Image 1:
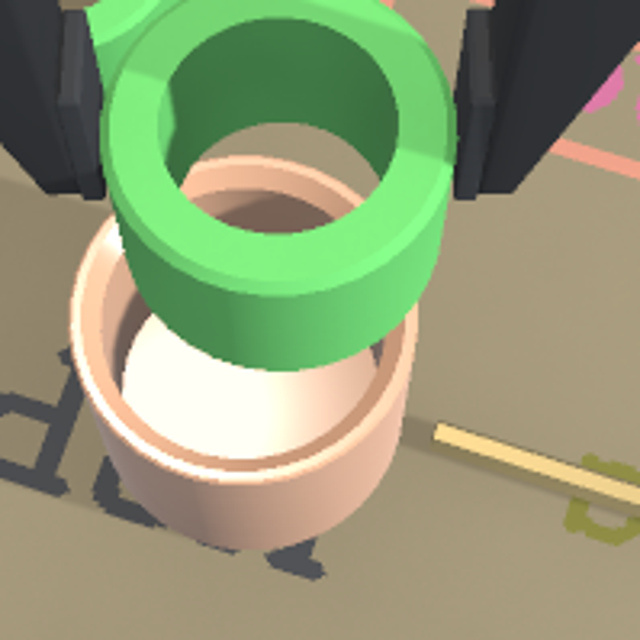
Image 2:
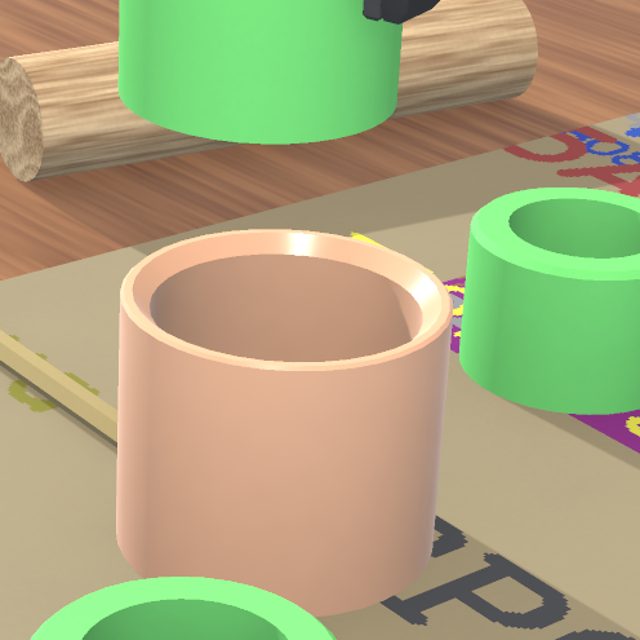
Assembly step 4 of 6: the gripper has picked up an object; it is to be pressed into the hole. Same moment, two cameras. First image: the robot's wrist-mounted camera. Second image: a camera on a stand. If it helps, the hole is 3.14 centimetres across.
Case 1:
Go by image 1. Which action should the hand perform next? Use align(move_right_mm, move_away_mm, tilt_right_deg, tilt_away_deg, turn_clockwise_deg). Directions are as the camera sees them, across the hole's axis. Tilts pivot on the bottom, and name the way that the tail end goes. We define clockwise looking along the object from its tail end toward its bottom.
align(-4.6, -0.7, 0, 0, 0)
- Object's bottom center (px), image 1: (281, 218)
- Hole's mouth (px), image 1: (242, 313)
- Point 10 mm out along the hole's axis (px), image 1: (238, 279)
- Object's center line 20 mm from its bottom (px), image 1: (278, 125)
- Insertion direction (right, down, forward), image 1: [0.00, 0.33, 0.94]
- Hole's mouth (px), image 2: (287, 293)
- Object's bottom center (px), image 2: (257, 93)
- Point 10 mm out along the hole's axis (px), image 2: (291, 212)
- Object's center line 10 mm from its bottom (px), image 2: (261, 6)
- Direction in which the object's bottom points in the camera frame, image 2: [-0.05, 0.89, 0.45]
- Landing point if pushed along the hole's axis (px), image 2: (249, 285)
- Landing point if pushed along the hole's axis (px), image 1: (284, 304)
